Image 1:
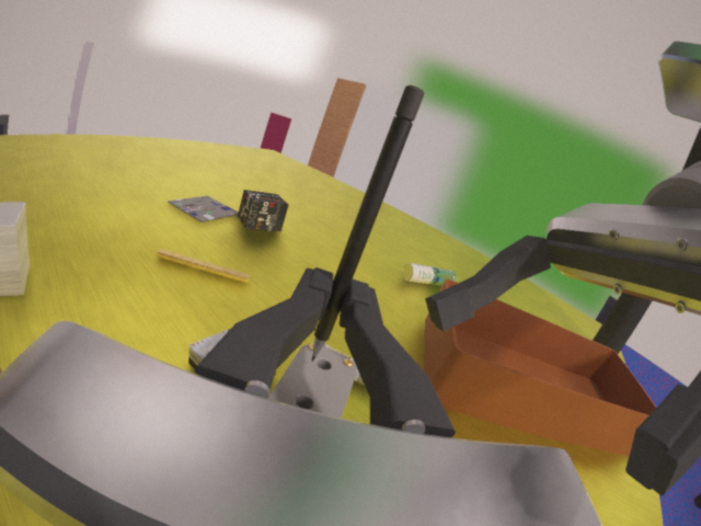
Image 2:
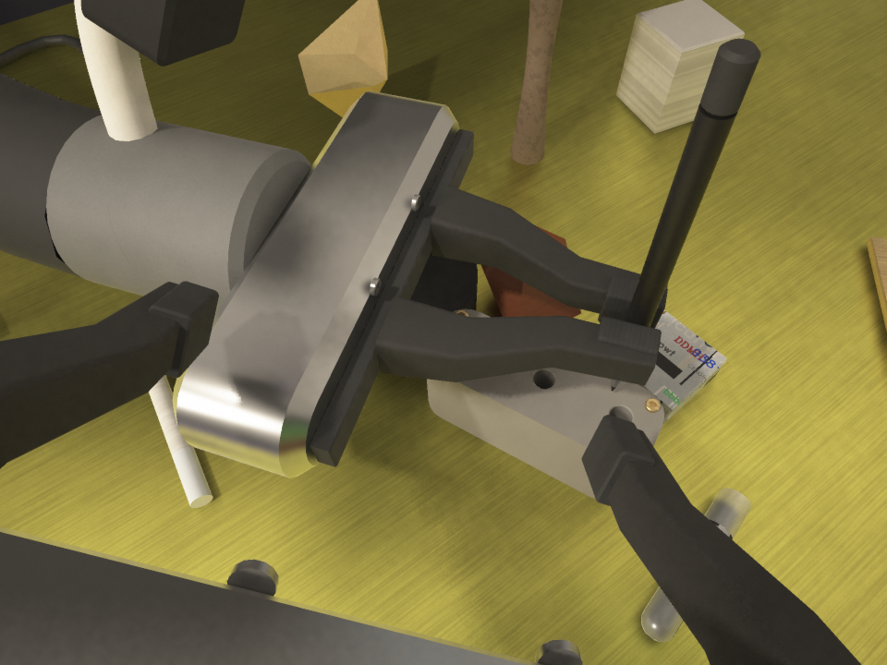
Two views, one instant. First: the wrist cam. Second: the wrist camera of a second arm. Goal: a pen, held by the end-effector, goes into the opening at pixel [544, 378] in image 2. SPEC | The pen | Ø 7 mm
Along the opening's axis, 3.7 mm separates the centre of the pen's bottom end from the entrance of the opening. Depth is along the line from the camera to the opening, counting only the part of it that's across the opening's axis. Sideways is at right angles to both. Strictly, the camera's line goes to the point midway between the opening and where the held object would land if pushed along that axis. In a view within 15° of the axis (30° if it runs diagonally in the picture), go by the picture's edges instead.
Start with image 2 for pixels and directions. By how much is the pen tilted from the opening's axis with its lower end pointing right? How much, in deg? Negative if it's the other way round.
2

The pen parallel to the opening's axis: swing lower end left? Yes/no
yes

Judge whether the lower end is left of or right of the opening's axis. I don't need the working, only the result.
right
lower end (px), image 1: [312, 361]
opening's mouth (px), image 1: [304, 401]
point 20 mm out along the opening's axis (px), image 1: [317, 368]
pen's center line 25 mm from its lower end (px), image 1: [327, 319]
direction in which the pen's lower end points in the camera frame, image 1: [-0.33, 0.85, 0.40]
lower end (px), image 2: [612, 390]
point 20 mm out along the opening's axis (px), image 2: [551, 348]
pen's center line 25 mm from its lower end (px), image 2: [627, 350]
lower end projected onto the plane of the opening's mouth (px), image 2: [609, 395]
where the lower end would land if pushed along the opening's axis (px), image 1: [310, 366]
